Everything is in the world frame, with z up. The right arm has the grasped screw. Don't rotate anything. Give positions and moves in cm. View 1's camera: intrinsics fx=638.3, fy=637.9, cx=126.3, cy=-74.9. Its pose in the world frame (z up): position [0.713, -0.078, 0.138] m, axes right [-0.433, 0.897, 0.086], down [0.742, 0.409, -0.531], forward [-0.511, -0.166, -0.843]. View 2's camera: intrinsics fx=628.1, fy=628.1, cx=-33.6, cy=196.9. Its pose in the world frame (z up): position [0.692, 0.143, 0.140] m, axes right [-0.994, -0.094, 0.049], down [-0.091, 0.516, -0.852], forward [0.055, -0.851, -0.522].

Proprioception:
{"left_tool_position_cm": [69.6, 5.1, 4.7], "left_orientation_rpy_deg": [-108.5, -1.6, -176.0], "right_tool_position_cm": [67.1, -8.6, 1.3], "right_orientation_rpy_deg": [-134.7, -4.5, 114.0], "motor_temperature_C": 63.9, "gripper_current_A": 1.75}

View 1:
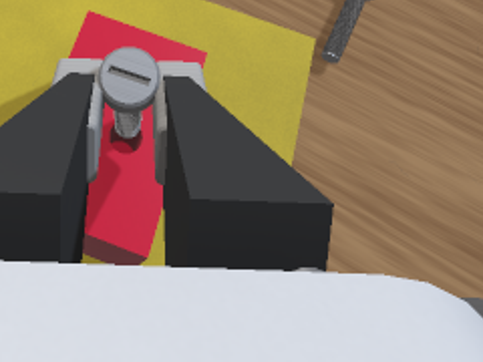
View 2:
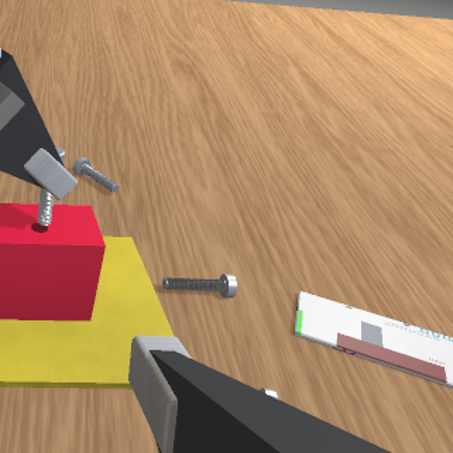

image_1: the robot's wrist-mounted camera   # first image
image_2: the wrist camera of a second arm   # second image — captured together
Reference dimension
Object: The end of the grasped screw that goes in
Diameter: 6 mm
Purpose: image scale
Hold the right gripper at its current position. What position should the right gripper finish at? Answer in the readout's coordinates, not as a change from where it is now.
[67.1, -8.6, 1.3]
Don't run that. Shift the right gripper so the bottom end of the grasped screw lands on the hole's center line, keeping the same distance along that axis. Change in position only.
[0.2, 0.1, 0.0]
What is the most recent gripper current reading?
1.75 A
